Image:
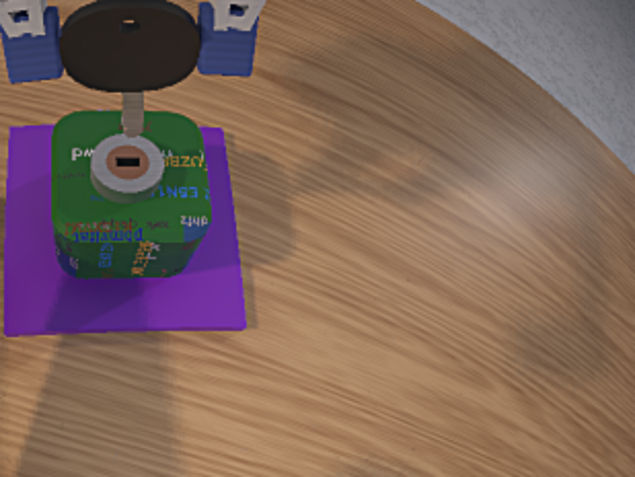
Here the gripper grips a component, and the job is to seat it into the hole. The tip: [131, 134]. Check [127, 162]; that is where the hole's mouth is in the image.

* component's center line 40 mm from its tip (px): [129, 34]
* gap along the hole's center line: 0.009 m
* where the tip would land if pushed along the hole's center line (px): [128, 151]

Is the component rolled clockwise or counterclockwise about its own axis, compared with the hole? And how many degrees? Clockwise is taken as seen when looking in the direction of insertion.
Hard to tell from this view: somewhere between 9.0 degrees clockwise and 19.0 degrees counterclockwise. I'd look again from closer, or from another side.

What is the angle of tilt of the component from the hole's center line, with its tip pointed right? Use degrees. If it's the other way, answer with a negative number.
5.4

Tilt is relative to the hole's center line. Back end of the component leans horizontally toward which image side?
Left

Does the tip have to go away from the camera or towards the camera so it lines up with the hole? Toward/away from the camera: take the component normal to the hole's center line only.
towards

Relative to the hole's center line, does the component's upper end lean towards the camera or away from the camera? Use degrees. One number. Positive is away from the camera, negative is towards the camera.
-4.0

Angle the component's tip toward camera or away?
toward
